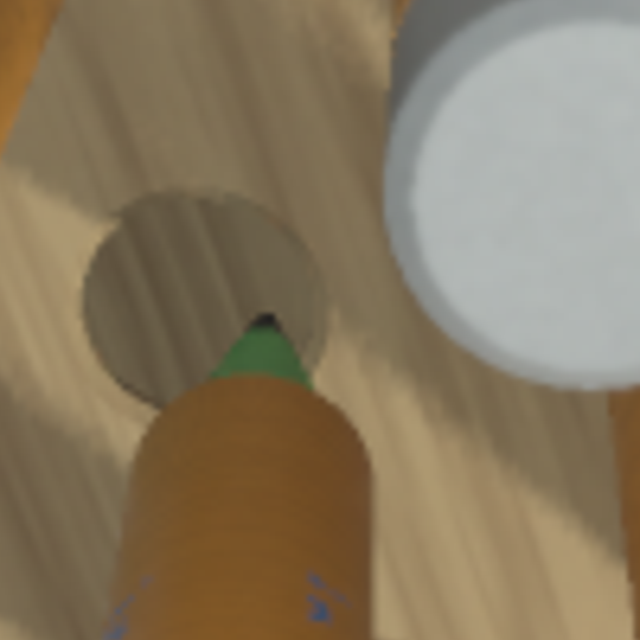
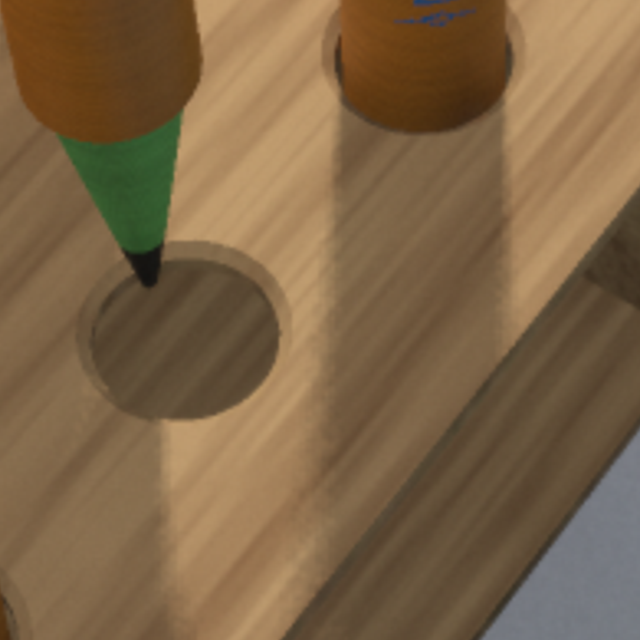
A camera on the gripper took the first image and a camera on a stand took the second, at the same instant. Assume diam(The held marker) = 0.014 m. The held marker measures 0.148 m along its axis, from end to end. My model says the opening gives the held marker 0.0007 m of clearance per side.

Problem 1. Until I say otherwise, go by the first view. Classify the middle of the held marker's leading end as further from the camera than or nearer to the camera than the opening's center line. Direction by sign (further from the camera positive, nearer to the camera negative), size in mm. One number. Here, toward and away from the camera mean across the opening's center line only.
-0.9
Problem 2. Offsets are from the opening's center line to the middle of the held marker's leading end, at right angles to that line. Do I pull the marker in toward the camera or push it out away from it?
Push it out away from the camera, 0.9 mm.
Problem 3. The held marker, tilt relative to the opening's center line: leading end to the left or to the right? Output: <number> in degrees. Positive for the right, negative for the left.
-1
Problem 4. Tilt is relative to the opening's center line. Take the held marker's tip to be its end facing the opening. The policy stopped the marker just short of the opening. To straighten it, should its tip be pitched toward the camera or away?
Its tip should be pitched toward the camera.
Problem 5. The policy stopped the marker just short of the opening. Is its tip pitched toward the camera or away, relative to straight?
Its tip is pitched away from the camera.
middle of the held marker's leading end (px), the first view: (266, 322)
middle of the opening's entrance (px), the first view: (195, 314)
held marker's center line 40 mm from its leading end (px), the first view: (246, 561)
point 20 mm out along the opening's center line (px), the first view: (172, 428)
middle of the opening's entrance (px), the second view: (184, 331)
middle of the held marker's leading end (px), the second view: (149, 280)
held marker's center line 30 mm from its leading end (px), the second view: (108, 60)
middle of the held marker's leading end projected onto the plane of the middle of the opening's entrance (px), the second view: (150, 292)
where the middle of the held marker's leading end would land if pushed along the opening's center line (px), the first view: (267, 313)
